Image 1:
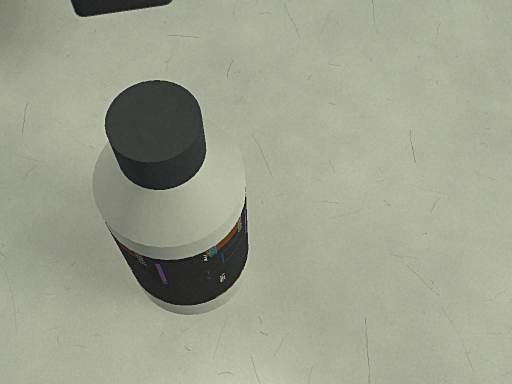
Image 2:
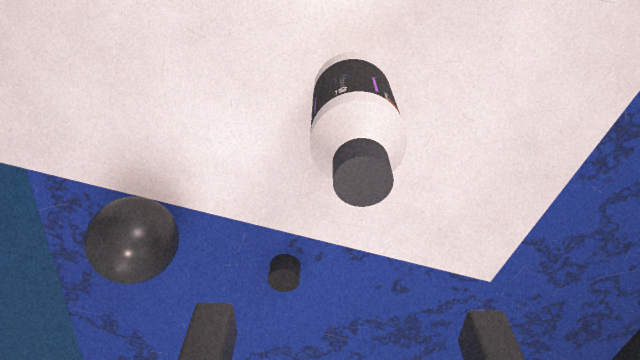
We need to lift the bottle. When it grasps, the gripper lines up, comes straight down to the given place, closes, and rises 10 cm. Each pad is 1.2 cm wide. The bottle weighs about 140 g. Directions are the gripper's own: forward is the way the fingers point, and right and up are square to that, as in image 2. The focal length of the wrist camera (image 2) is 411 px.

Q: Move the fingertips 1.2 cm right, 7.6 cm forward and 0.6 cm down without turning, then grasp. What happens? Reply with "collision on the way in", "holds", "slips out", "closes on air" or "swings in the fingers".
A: closes on air

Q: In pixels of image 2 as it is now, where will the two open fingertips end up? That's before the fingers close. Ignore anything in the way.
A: (294, 189) and (440, 193)
